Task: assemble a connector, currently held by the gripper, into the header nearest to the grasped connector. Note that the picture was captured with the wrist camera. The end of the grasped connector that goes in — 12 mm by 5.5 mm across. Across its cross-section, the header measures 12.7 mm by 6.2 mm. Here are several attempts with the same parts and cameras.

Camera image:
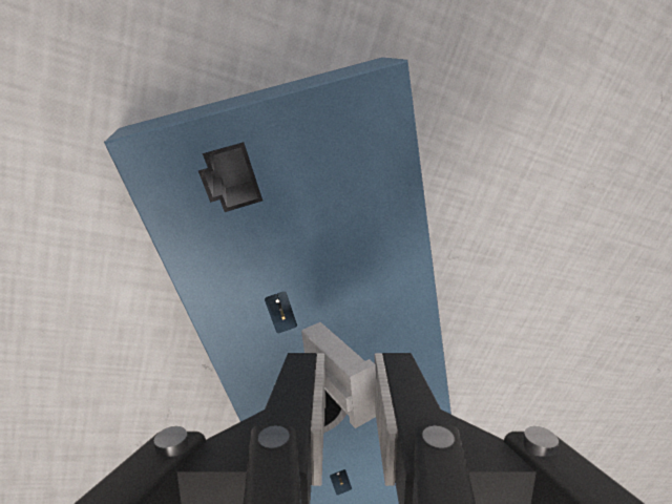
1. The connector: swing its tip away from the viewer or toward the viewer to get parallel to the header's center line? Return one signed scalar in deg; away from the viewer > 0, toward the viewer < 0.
-1
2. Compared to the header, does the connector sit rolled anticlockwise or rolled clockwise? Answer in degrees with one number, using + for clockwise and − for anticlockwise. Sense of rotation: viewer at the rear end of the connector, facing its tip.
9
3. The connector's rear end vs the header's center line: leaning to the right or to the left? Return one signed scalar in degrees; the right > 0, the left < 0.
18
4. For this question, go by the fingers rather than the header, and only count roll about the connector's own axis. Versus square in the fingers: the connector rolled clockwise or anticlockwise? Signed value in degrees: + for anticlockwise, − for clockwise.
6
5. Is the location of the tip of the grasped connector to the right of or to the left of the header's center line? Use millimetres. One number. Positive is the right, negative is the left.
5.5
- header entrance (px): (281, 312)

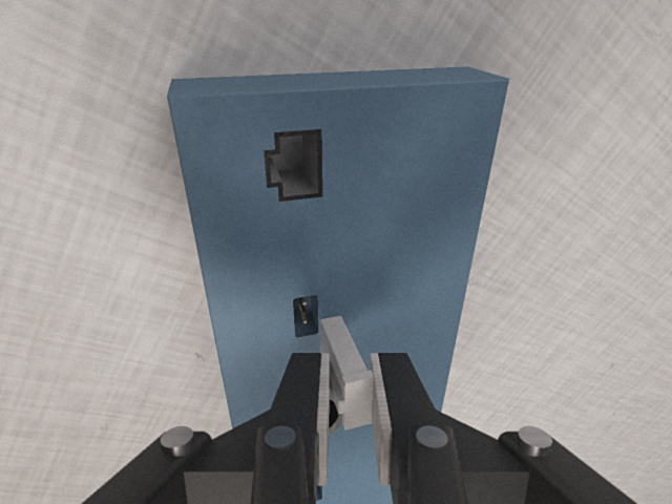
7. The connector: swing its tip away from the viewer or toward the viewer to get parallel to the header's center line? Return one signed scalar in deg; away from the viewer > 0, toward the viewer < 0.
-2
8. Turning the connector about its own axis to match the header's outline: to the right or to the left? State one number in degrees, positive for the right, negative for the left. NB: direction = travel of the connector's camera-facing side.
0
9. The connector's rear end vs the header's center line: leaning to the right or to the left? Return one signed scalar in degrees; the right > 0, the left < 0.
1
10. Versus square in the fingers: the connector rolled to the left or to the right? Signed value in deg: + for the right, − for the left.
0
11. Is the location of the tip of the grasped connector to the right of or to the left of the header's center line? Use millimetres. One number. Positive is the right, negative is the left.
4.0
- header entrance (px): (306, 316)

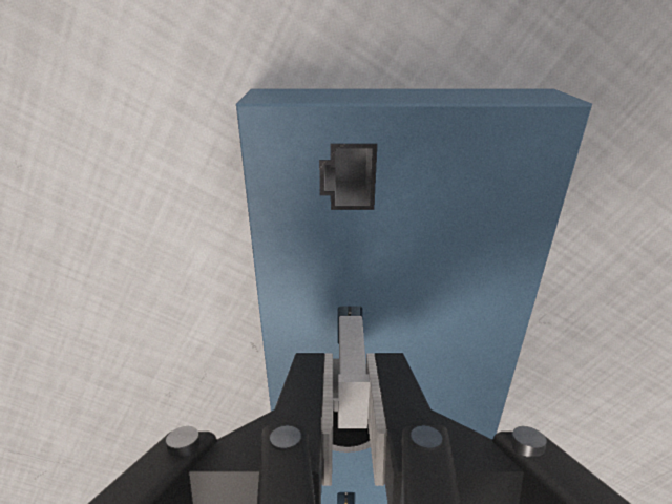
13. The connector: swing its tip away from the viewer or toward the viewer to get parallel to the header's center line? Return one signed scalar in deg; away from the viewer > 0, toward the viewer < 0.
0
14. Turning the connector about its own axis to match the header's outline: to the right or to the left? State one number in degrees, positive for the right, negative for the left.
0
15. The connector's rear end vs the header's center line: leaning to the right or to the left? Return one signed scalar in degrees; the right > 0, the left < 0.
0
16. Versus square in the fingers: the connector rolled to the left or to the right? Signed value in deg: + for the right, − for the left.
0
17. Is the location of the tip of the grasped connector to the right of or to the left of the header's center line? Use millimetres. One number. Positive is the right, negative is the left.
0.0
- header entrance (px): (349, 326)

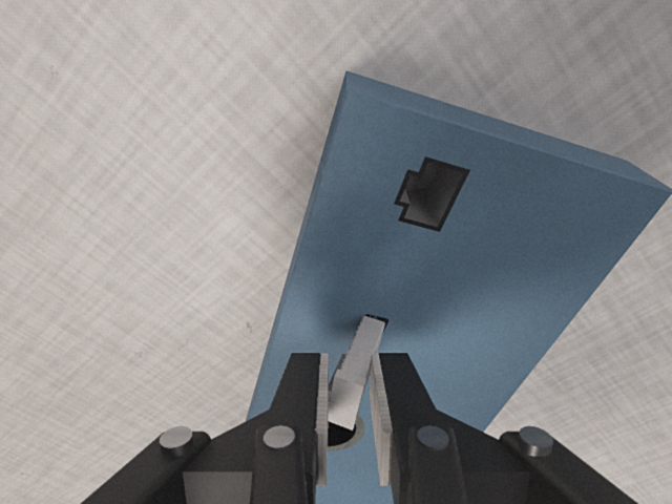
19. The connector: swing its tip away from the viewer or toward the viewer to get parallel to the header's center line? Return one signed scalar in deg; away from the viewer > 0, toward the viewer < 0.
-5
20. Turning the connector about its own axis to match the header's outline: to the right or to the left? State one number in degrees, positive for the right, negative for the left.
9
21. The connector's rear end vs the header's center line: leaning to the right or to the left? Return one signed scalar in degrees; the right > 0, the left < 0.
-17
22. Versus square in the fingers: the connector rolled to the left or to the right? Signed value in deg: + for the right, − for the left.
8
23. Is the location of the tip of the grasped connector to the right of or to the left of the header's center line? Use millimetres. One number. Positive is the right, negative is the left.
0.1
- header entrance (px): (369, 334)

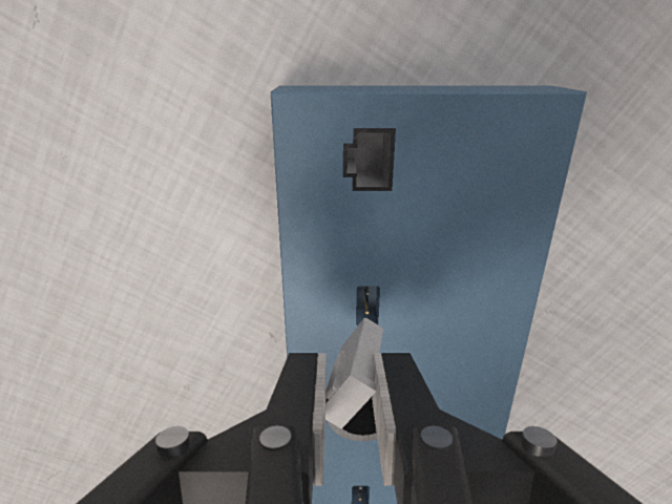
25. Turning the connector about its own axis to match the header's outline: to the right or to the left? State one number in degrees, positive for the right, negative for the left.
-30
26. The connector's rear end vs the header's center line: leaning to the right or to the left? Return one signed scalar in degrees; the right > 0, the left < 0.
-12
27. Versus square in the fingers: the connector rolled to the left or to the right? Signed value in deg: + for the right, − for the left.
30
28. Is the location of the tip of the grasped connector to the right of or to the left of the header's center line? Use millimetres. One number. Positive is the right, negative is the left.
-2.4
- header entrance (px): (367, 306)

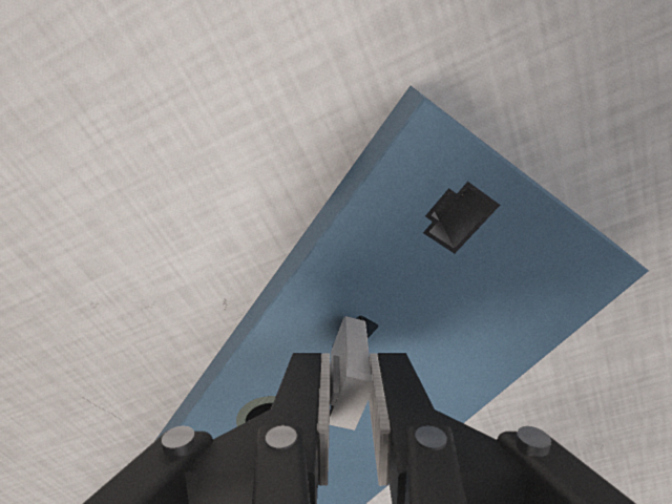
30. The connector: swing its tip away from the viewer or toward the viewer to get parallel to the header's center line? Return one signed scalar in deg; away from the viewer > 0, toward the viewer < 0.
-3
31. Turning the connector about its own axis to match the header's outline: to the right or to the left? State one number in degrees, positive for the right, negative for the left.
17
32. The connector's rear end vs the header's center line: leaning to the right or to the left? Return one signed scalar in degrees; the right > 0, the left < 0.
0
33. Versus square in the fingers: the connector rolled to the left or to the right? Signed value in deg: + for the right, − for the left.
17
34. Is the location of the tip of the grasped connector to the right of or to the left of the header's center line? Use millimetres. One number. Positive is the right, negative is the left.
-1.8
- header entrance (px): (355, 336)

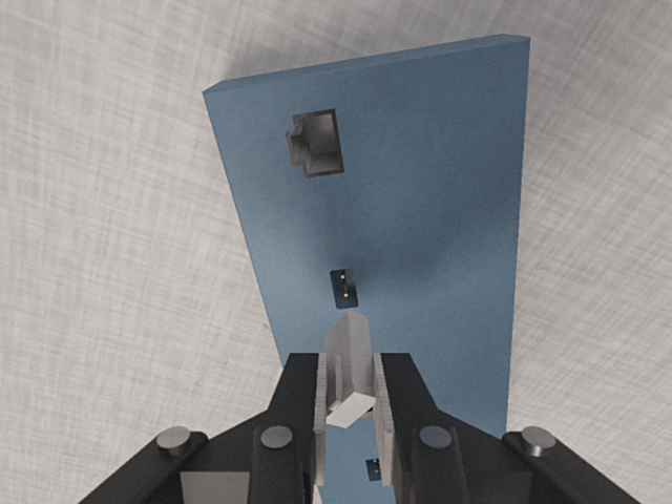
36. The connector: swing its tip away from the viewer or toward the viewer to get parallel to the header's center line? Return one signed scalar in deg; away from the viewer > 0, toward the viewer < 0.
12
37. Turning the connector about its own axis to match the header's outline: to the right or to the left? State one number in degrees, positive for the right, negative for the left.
-38
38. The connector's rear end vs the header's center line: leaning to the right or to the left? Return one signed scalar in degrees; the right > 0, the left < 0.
1
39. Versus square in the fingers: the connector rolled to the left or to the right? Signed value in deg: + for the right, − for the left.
29
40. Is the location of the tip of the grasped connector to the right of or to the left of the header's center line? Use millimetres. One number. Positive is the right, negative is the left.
0.1
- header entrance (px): (344, 289)

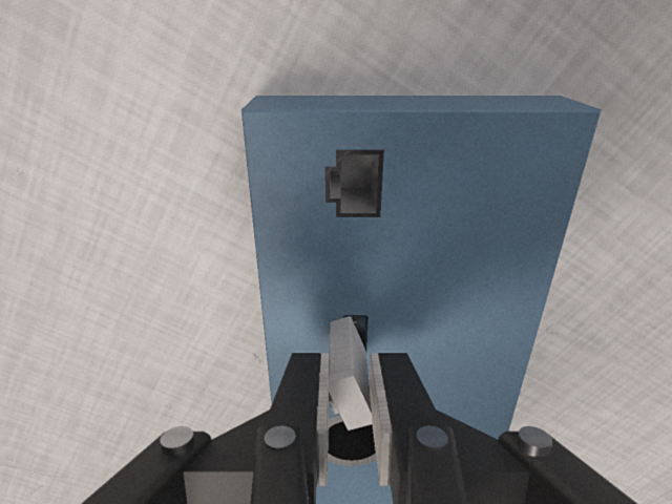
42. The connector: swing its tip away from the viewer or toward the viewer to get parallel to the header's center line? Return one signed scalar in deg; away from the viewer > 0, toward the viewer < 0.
-2
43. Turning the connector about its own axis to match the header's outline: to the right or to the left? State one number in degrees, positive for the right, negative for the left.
21
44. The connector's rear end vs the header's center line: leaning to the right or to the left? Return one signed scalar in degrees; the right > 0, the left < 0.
0
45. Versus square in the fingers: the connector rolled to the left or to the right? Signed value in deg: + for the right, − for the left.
-21
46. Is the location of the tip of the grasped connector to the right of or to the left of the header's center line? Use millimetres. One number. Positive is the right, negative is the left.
-1.7
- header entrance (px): (355, 335)
